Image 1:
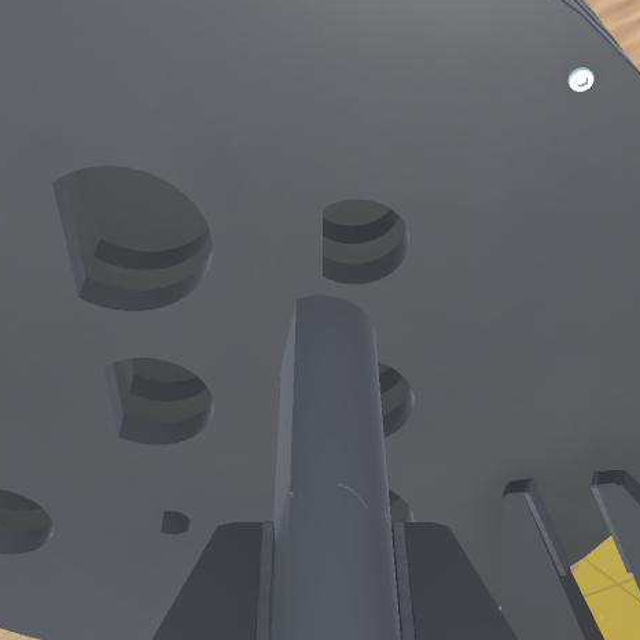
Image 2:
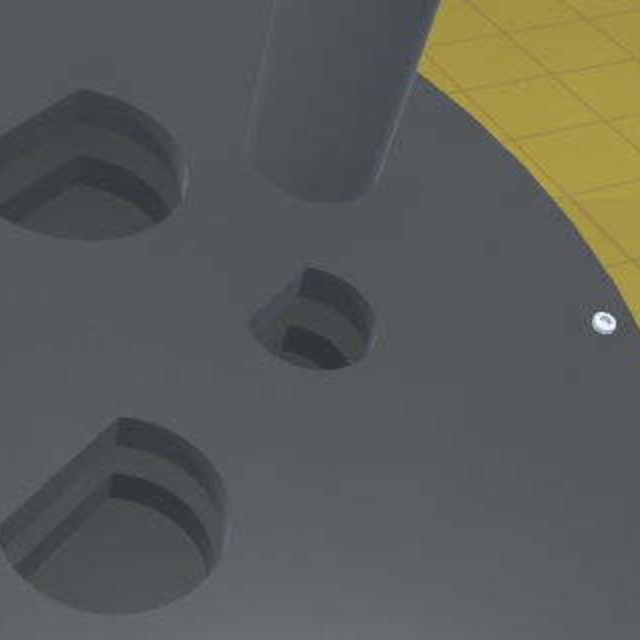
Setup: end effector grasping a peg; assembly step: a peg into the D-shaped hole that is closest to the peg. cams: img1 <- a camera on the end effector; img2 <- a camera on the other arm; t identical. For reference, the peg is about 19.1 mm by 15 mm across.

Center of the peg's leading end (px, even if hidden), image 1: (319, 333)
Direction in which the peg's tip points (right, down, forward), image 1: [0.00, -0.58, 0.81]
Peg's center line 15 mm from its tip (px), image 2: (337, 62)
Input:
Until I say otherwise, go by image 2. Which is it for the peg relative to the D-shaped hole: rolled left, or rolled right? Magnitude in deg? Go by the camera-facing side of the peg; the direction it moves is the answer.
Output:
11 deg left
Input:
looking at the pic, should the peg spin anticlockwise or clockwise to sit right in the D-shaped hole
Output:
anticlockwise
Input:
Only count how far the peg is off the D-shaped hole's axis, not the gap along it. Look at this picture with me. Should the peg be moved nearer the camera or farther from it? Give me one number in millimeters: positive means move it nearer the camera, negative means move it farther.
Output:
+2.7 mm
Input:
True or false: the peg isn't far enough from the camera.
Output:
False
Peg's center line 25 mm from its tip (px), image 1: (320, 450)
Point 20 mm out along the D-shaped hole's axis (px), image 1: (359, 310)
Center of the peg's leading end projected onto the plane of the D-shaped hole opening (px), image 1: (319, 243)
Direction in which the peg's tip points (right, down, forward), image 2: [-0.26, 0.54, 0.80]
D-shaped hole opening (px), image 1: (355, 243)
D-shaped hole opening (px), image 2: (311, 316)
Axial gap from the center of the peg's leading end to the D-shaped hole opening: 26.2 mm
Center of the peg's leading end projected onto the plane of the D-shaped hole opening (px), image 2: (273, 291)
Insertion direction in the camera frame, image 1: [0.00, -0.58, 0.81]
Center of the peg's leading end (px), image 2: (310, 158)
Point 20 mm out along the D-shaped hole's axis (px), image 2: (342, 220)
